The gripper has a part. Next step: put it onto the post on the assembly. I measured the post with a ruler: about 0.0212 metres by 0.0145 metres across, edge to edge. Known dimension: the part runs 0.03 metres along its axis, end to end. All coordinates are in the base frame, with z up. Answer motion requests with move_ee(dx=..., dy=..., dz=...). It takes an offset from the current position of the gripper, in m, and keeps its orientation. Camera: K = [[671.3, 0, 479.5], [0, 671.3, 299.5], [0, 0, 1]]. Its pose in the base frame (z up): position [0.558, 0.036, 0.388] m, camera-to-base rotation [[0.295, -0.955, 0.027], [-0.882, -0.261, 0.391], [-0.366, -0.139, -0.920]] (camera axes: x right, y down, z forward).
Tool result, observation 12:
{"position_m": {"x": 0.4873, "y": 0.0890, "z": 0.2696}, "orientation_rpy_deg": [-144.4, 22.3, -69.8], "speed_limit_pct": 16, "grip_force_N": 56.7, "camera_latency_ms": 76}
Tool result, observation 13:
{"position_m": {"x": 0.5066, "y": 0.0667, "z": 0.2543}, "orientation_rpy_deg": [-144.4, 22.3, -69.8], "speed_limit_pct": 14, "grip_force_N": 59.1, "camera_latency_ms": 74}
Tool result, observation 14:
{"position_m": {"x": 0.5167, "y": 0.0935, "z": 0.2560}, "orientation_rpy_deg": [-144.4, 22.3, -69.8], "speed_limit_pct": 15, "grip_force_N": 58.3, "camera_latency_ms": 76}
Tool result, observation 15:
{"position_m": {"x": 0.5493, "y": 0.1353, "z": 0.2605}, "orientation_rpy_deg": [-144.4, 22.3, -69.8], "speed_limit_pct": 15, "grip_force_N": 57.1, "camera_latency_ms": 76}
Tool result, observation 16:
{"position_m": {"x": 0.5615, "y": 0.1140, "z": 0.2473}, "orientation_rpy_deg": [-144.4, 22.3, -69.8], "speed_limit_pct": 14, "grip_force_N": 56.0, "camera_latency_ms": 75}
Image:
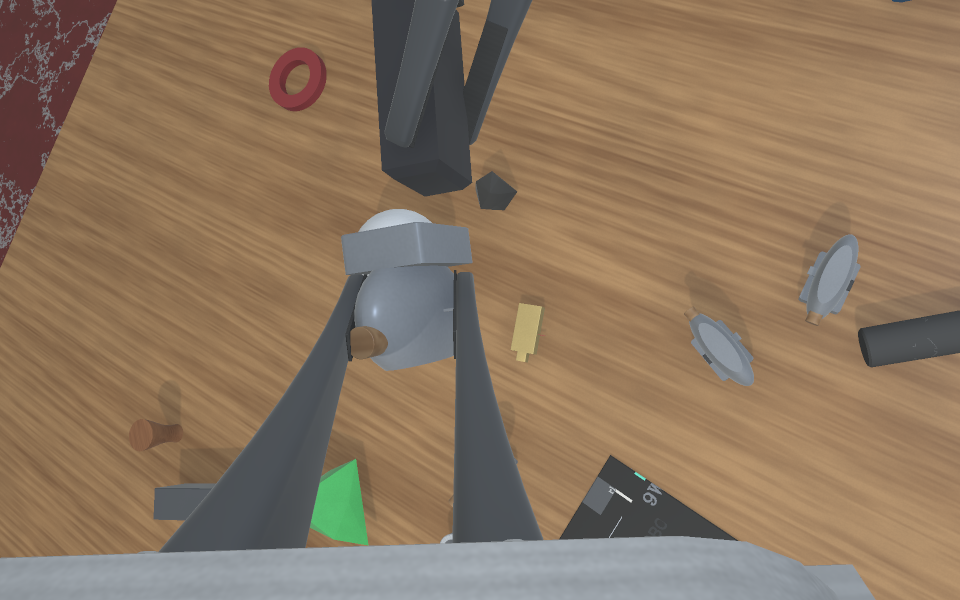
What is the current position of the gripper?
{"x": 0.5615, "y": 0.1140, "z": 0.2473}
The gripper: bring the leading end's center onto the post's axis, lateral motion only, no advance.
move_ee(dx=0.0015, dy=-0.0026, dz=-0.0076)
